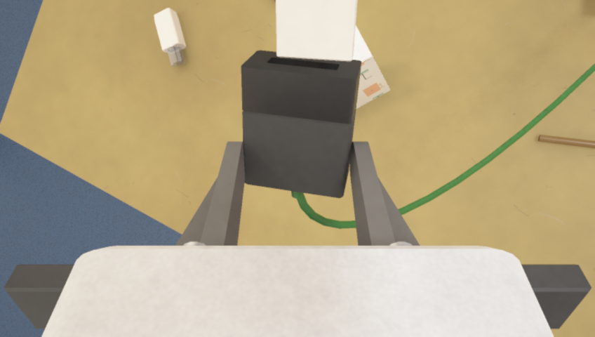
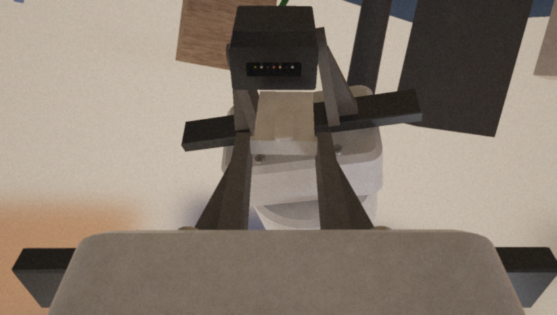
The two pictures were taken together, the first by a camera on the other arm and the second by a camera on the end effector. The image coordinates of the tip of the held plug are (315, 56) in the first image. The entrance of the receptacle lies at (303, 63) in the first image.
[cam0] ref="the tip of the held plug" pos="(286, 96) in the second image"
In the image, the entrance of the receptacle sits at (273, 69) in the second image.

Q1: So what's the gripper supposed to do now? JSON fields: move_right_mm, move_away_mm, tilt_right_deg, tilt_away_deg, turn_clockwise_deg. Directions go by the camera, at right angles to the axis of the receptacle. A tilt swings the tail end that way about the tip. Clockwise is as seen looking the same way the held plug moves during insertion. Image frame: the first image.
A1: {"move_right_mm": -2.7, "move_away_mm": 8.1, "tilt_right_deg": 2, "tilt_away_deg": 0, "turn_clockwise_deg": 1}
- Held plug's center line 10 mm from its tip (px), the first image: (316, 10)
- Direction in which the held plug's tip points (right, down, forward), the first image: [-0.01, 0.86, 0.51]
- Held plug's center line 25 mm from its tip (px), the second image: (283, 146)
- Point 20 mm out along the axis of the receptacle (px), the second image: (272, 105)
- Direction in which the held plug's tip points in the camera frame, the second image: [0.04, -0.67, 0.74]
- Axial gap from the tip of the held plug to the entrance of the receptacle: 4 mm
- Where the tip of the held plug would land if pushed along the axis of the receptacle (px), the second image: (286, 89)
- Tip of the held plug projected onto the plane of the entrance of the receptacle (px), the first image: (313, 74)
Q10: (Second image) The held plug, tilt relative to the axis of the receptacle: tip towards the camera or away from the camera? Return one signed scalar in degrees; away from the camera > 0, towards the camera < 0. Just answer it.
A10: 0
